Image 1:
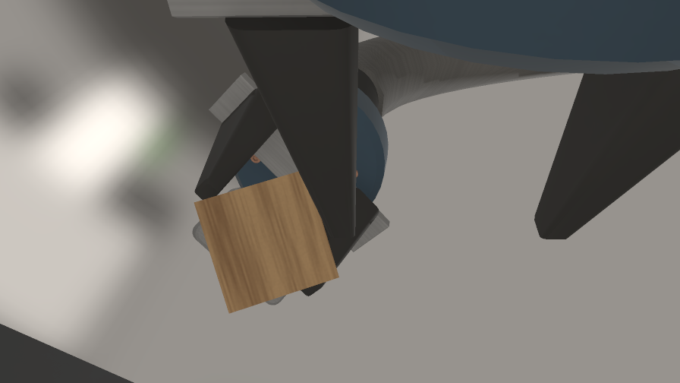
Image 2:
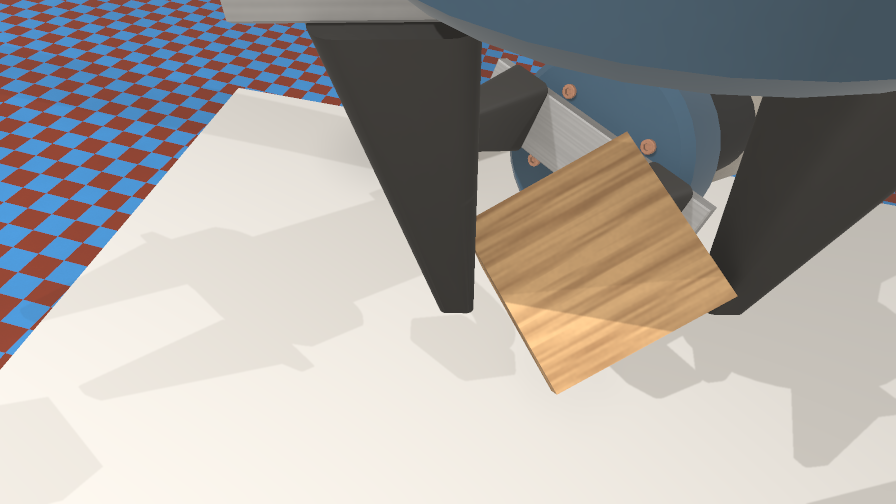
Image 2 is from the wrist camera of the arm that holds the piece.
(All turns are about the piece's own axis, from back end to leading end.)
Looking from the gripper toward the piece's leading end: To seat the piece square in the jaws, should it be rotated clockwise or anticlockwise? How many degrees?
clockwise, 28.7°
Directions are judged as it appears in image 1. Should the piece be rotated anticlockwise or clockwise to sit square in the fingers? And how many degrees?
anticlockwise, 28.7°
